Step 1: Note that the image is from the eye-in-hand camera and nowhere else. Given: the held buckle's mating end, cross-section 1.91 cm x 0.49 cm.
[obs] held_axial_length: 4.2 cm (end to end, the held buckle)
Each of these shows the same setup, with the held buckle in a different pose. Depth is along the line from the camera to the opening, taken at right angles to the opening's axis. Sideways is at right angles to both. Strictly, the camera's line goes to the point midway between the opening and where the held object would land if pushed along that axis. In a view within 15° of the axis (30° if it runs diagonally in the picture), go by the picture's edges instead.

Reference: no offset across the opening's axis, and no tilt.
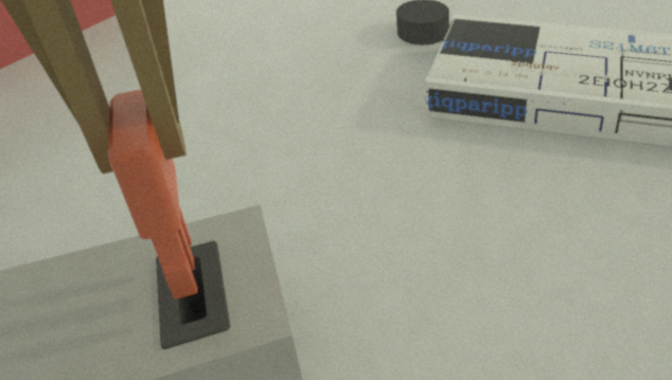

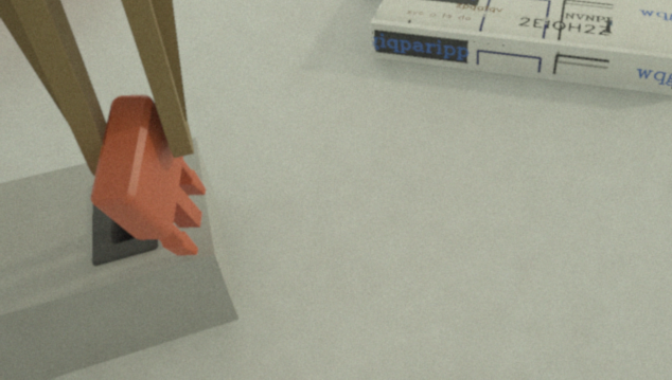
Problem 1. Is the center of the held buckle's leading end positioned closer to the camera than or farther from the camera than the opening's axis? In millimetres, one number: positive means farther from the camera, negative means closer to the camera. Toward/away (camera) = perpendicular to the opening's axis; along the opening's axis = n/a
-16
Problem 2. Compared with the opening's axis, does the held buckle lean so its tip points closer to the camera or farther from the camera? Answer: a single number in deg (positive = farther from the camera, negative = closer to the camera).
+19
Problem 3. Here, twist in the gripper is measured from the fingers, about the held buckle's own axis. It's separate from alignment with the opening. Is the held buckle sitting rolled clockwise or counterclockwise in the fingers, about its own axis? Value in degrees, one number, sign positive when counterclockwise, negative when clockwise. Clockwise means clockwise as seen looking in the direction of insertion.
-17
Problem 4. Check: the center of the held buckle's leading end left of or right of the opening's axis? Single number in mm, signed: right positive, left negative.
+13
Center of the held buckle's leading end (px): [191, 220]

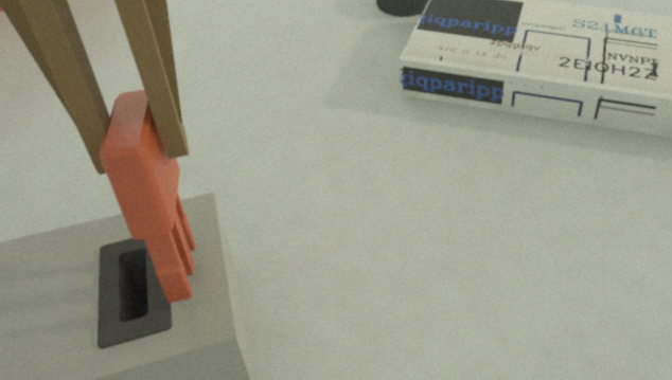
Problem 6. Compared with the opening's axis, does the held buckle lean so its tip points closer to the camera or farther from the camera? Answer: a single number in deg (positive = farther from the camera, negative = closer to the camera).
-7
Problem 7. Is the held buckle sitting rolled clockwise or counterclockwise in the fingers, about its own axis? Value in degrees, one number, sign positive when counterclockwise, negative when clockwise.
-7
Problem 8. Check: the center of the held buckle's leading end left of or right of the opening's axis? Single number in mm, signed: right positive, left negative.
+10
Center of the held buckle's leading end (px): [182, 272]

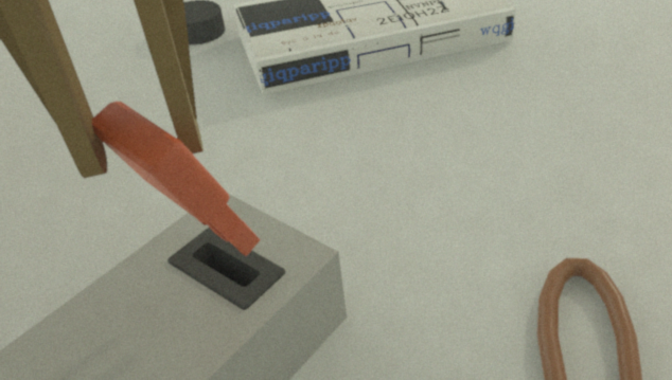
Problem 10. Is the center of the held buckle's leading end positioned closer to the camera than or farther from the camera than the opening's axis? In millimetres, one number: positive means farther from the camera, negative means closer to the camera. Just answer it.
-5
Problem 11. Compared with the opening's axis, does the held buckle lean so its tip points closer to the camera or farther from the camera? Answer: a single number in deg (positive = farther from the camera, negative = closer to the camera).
+11
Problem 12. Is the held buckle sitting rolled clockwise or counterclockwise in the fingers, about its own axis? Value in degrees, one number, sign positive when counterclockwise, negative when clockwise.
+32
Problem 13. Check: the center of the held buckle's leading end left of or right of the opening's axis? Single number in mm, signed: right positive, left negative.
+3
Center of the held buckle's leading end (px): [230, 231]

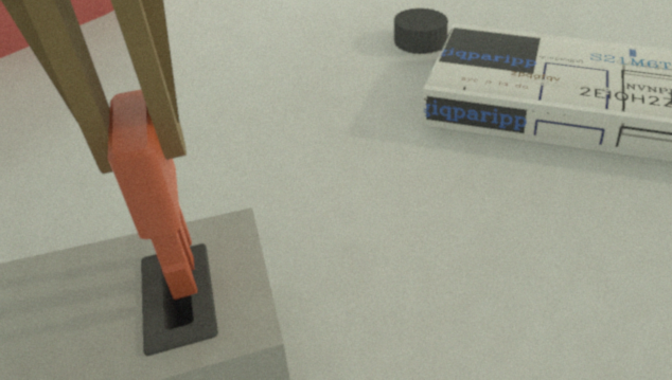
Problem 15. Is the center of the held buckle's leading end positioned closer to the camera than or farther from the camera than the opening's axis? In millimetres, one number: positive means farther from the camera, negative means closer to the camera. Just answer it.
+5
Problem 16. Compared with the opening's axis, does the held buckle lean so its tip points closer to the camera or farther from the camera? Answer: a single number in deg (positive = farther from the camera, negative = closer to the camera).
0
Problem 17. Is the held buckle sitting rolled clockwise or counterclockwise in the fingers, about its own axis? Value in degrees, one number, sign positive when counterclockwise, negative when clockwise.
0
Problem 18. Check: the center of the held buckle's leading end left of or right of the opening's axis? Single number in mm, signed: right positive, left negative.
+3
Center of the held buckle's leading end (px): [183, 268]

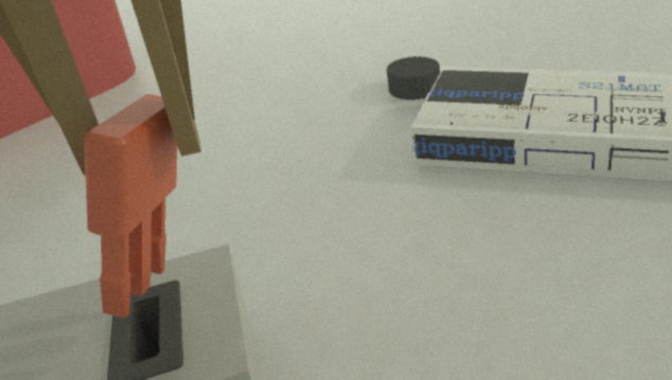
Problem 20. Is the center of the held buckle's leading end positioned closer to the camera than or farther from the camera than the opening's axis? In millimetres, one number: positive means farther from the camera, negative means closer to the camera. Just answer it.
+2
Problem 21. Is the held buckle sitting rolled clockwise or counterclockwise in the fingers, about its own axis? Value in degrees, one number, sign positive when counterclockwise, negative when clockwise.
-27
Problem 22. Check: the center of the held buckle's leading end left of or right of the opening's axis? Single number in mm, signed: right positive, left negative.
+1
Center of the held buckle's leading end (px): [135, 290]

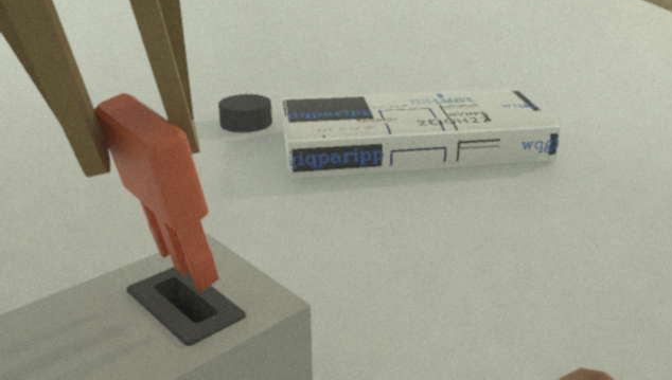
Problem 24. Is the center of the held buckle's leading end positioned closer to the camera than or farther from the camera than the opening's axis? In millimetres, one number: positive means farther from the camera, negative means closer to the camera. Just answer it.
+1
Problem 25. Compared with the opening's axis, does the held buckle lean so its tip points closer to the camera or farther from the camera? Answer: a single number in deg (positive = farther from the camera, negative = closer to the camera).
+13
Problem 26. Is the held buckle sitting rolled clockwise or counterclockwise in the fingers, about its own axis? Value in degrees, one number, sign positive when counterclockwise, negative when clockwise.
+28
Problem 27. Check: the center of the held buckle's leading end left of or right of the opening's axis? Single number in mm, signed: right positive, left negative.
+2
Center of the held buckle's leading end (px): [189, 266]

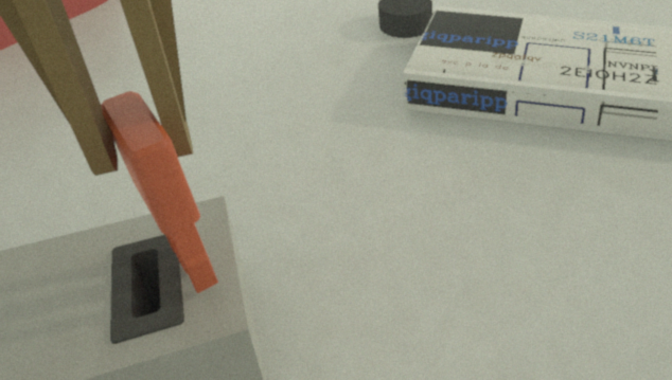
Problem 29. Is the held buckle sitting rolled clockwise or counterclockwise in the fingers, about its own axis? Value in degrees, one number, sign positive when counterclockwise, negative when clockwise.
+15
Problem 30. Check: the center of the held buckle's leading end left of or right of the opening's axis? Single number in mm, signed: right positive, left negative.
+11
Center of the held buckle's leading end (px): [194, 265]
